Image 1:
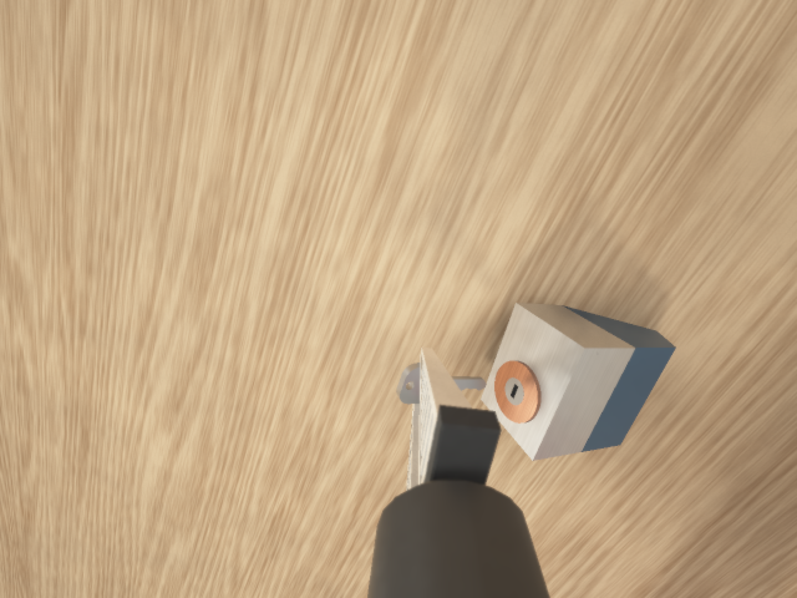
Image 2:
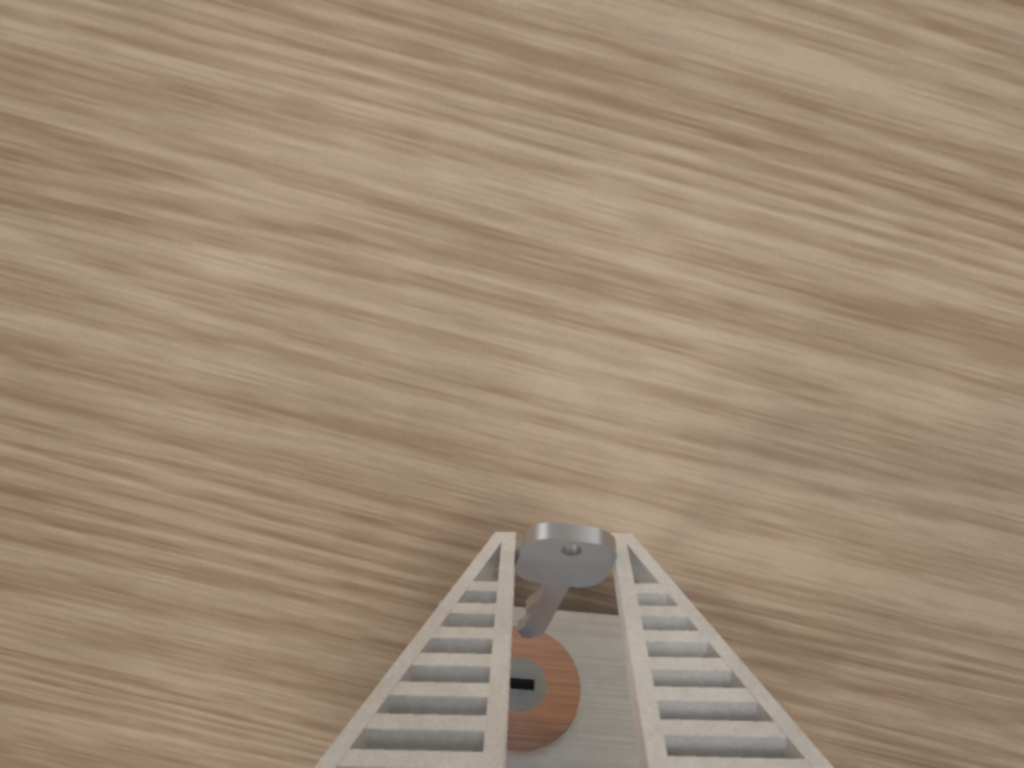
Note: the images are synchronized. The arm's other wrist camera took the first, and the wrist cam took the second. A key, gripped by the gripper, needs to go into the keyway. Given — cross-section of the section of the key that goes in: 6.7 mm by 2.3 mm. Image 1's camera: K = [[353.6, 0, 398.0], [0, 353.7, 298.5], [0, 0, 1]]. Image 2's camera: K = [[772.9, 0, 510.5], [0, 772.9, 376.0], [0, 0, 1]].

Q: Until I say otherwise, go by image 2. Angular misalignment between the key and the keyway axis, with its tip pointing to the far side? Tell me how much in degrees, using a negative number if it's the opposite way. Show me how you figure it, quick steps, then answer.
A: If it were straight, the key would be seen about 27° from end-on
It's seen about 25° from end-on
Its tail end leans 27 - 25 = 2° to the near side, so its tip points to the far side
Final answer: 2

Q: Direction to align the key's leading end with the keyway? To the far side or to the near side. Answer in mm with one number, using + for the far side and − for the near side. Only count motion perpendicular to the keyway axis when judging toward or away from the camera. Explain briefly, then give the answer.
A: Image 2: tip at [526, 632], keyway at [519, 683]
Image 1: tip at [484, 384], keyway at [514, 391]
Let g be the gap along the axis, d the offset away from image 2's camera, and s the offset to the right in image 2
s ≈ -0.6 mm
In image 2 it looks 10.9 mm out along the axis: 0.4 g + 0.92 d = 10.9
In image 1 it looks 12.9 mm out along the axis: 0.75 g + 0.44 d - 0.5 s = 12.9
Solving: g = 13.2 mm, d = 6.1 mm
Final answer: -6.1

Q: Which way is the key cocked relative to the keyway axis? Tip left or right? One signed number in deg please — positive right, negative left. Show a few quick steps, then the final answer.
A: Tip at [526, 632]
30 mm back along its center line: [556, 573]
If it were straight, that would be at [539, 562]
The difference has a component of 18.3 px right
At about 5.03 px/mm, that's 18.3 / 5.03 = 3.6 mm
Its tail end leans asin(3.6 / 30) = 7° that way, so its tip points left
Final answer: -7

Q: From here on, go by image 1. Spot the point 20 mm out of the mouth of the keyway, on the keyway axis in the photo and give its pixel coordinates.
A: [479, 393]

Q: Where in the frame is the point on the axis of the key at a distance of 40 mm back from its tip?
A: [413, 383]

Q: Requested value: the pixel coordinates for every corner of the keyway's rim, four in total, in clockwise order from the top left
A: [514, 383], [518, 387], [513, 399], [510, 395]

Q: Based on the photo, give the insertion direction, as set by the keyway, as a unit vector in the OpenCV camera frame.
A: [0.91, 0.05, 0.41]

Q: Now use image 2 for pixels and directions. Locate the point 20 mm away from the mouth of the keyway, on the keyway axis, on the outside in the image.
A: [527, 644]

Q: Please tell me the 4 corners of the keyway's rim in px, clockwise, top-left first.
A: [505, 677], [534, 679], [534, 690], [504, 688]

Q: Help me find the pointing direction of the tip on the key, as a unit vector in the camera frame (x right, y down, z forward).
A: [-0.18, 0.64, 0.75]

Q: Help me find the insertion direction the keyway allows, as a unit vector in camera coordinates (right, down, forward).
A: [-0.07, 0.70, 0.71]

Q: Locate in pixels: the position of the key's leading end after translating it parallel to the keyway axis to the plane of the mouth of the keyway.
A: [521, 658]

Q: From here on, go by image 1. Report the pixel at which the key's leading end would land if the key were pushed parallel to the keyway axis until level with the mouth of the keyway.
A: [506, 383]

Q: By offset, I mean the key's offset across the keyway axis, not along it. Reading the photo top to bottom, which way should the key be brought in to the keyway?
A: Toward the bottom

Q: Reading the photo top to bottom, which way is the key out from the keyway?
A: Toward the top
